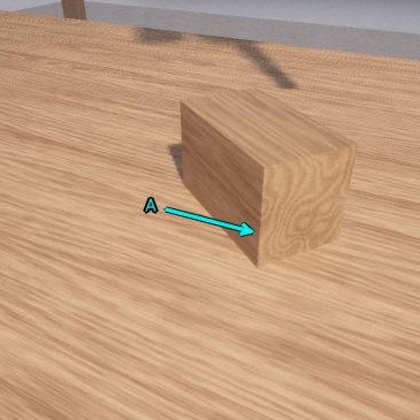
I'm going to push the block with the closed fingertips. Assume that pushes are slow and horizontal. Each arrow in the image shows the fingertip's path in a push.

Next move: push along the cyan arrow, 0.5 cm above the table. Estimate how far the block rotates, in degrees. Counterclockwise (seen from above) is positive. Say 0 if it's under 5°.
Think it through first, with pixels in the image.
The push goes from [166, 209] to [251, 231].
In the image, it goes mostly right.
The center of mass is at [256, 167]. Projected to the push's height, it's at [254, 200].
The push's line passes below the center of mass.
Pushing right, below the center of mass, turns it counterclockwise.
Answer: 17
